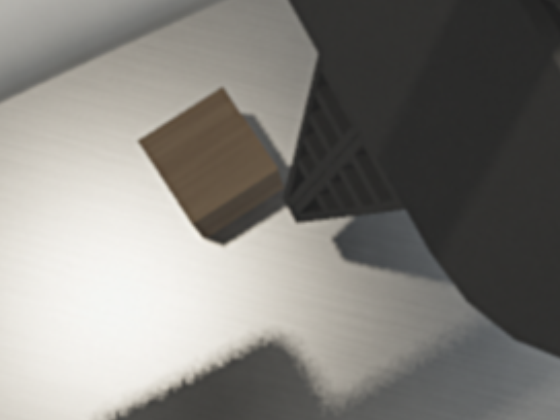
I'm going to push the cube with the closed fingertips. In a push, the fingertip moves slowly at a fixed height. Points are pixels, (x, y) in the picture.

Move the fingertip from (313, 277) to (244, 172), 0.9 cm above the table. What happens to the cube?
It slides, and turns counterclockwise by about 20° (seen from above).
